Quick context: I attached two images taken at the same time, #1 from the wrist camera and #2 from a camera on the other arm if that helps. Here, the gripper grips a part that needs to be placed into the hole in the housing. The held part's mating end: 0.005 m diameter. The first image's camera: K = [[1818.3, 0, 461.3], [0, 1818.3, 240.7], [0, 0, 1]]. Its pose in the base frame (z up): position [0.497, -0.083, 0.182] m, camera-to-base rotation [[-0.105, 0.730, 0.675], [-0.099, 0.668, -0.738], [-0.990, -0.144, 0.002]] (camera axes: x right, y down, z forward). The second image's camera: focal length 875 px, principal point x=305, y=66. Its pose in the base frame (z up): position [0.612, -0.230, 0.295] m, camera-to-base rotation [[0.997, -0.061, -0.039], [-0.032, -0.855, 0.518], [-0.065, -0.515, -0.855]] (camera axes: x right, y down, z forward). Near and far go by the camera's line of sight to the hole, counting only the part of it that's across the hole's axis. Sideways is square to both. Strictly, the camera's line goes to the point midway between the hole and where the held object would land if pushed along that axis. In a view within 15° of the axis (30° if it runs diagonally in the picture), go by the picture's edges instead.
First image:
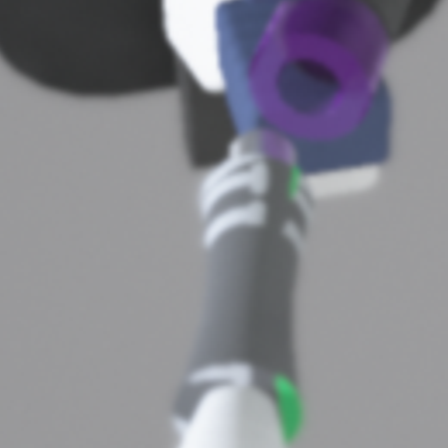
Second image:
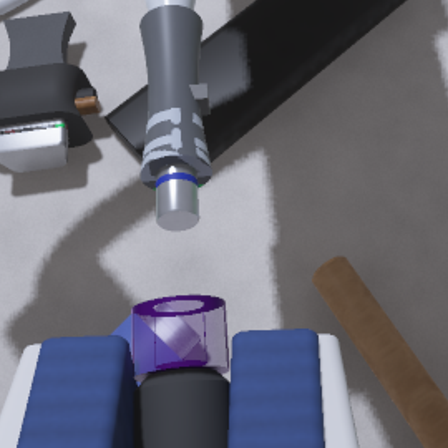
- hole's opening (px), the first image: x=308, y=88
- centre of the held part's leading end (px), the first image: x=263, y=153
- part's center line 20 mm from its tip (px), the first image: x=247, y=314
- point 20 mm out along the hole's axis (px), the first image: x=247, y=230
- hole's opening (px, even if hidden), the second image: x=178, y=306
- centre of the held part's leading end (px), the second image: x=178, y=221
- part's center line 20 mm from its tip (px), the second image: x=173, y=85
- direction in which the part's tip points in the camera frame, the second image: [0.12, 0.78, -0.62]
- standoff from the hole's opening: 9 mm
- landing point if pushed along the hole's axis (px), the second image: x=181, y=303
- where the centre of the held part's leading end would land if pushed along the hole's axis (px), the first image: x=291, y=90
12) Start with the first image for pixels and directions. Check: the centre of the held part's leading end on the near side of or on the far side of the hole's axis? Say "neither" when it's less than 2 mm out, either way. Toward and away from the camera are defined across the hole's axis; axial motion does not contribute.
neither
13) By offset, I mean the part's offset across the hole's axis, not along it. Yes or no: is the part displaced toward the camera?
No
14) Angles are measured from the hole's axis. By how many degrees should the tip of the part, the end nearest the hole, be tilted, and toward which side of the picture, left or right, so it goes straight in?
10° to the right
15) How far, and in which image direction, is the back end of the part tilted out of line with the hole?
10° to the right
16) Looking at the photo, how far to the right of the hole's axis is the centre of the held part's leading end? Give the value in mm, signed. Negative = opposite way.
-1
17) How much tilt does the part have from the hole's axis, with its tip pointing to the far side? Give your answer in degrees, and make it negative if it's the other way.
5
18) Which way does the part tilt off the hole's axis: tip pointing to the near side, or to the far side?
far side
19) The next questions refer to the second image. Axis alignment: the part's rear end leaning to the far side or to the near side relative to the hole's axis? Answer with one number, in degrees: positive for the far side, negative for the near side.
11
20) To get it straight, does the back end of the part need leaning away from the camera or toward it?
Toward the camera
